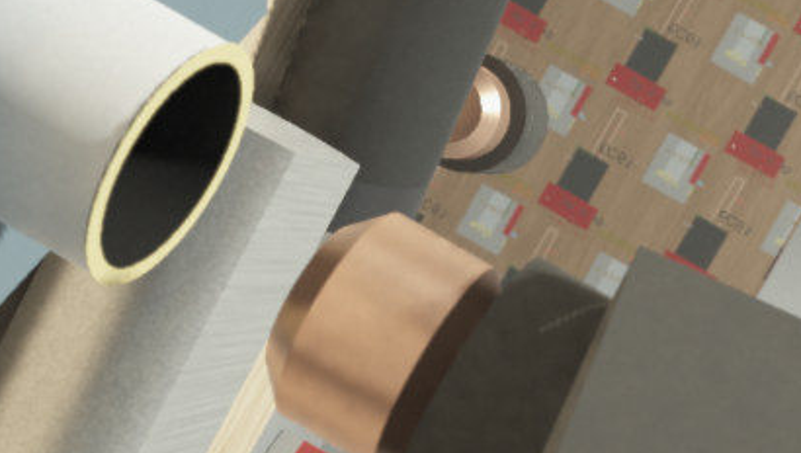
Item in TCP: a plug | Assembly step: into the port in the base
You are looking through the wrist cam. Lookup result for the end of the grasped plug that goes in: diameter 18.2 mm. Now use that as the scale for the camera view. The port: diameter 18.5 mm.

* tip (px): (311, 297)
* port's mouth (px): (173, 166)
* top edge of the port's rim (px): (233, 65)
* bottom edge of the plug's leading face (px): (270, 367)
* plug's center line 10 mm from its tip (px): (422, 361)
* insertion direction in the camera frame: [-0.86, -0.50, 0.04]
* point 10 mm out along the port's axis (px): (283, 230)
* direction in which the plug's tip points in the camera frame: [-0.86, -0.50, 0.04]
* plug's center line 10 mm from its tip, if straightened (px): (422, 361)
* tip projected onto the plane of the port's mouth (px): (151, 204)
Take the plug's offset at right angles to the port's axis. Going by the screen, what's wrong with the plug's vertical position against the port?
It's low
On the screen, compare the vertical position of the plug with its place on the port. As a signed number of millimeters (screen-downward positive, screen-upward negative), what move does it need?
-3.4 mm
